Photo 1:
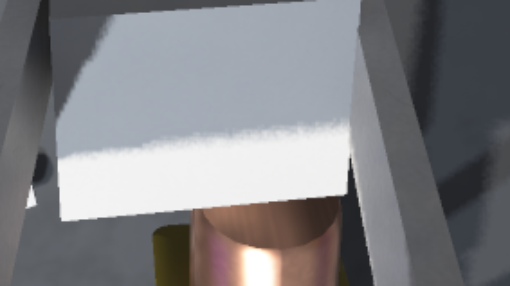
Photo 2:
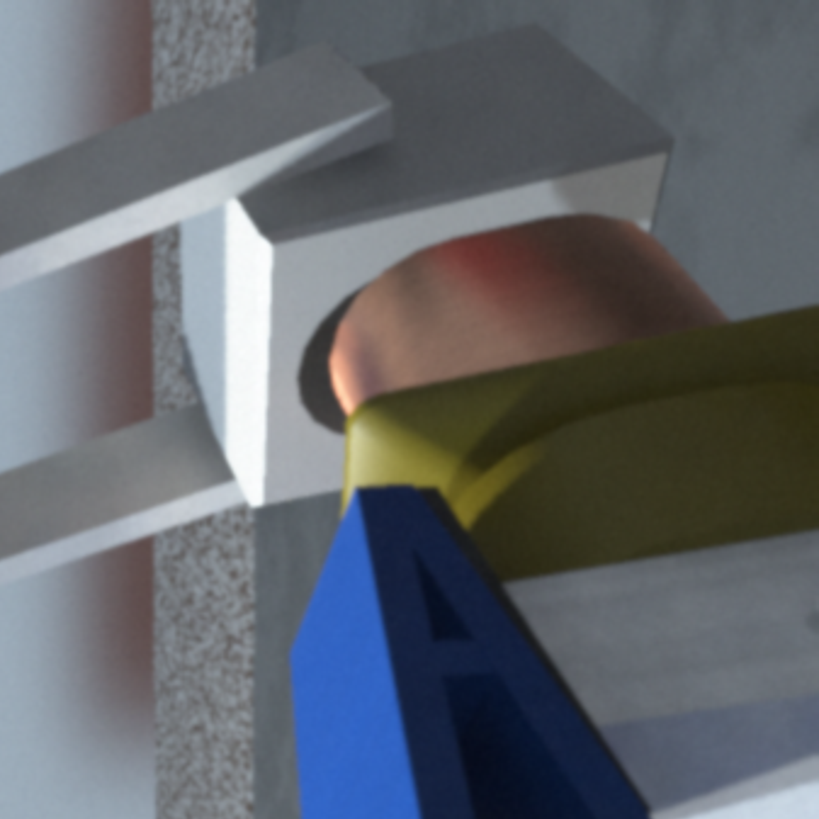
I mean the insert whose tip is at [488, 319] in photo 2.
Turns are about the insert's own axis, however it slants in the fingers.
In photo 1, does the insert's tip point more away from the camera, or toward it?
toward

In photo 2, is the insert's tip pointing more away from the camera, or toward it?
away

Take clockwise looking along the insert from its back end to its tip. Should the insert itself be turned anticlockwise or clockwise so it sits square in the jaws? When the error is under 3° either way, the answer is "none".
clockwise

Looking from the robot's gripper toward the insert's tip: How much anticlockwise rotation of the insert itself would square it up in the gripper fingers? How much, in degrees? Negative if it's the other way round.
-15
